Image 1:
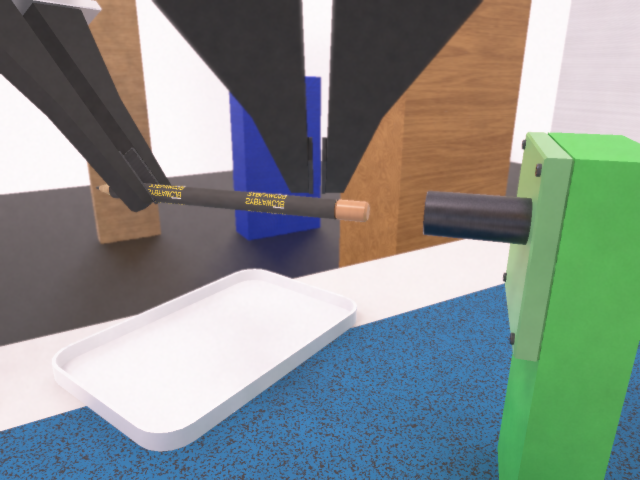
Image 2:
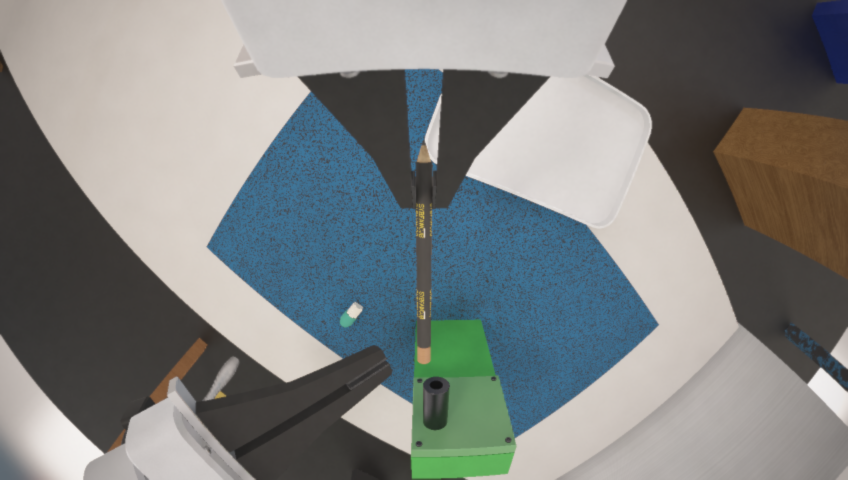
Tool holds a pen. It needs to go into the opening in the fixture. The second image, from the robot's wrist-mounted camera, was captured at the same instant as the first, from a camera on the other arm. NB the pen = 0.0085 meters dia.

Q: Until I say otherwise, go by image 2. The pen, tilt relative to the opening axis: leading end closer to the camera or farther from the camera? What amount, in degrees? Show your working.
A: If it were straight, the pen would be seen about 50° from end-on
It's seen about 50° from end-on
Its tail end leans 50 - 50 = 0°
Answer: 0°
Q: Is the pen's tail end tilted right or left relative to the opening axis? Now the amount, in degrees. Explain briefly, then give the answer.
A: Leading end at (423, 360)
50 mm back along its center line: (423, 294)
If it were straight, that would be at (423, 294)
The difference has a component of 0.0 px left
At about 1.73 px/mm, that's 0.0 / 1.73 = 0.0 mm
Its tail end leans asin(0.0 / 50) = 0° that way
Answer: 0°
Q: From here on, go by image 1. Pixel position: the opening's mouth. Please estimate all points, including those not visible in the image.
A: (425, 212)
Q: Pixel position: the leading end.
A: (368, 212)
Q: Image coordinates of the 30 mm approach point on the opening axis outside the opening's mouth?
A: (355, 206)
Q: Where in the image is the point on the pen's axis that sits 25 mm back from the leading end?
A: (311, 207)
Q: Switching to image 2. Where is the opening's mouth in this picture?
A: (436, 384)
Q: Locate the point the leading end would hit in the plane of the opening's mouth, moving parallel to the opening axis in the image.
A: (423, 385)
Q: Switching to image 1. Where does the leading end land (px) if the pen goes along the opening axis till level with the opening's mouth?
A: (423, 217)
